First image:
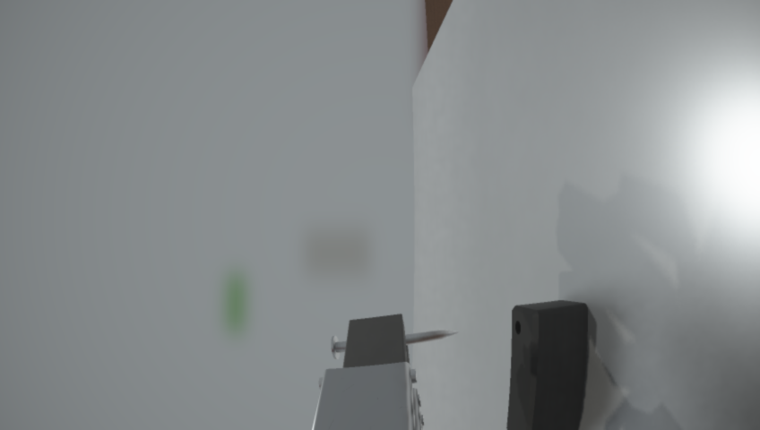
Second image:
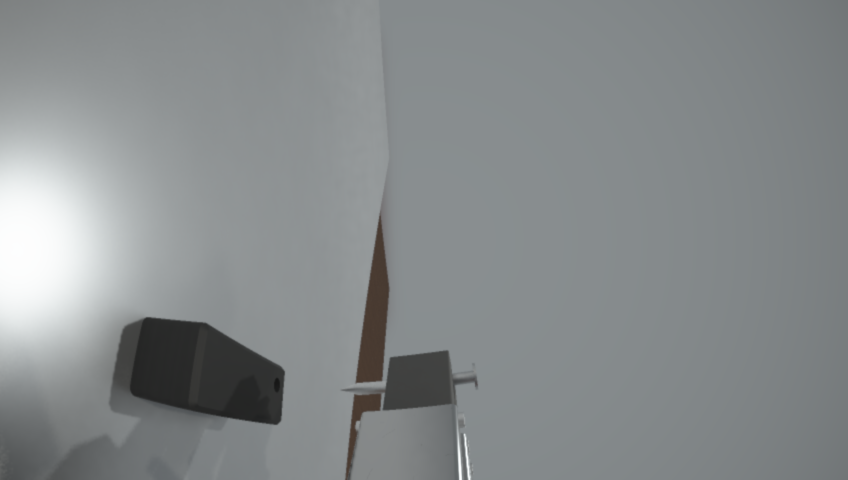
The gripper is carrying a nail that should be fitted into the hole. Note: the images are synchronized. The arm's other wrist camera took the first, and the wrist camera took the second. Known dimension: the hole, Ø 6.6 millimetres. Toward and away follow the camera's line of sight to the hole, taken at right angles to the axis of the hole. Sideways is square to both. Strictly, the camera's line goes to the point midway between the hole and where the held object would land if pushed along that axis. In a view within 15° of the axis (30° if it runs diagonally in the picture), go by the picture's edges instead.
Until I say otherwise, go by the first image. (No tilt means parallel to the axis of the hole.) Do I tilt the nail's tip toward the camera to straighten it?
No.

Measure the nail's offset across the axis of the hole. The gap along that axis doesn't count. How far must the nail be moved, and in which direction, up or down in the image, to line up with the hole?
1 mm down

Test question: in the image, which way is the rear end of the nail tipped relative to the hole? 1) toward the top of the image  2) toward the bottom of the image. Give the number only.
2

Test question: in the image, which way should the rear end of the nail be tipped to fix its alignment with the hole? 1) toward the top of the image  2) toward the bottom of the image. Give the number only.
1
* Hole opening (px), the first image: (518, 327)
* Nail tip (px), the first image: (458, 331)
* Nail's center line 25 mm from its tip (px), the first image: (401, 340)
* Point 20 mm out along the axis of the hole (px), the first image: (476, 332)
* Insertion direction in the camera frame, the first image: [1.00, -0.02, -0.02]
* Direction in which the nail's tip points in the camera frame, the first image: [0.99, -0.16, -0.07]
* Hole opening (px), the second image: (277, 385)
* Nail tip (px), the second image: (341, 390)
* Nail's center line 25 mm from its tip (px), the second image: (400, 385)
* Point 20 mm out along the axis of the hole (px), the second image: (321, 388)
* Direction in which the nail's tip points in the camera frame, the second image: [-0.99, 0.16, 0.07]
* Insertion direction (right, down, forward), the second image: [-1.00, 0.03, 0.01]
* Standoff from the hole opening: 28 mm
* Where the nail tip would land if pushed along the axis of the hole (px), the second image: (277, 385)
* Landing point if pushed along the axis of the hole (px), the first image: (518, 325)

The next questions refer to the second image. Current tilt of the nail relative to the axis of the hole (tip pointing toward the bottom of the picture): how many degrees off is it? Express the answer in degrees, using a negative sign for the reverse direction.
5.3
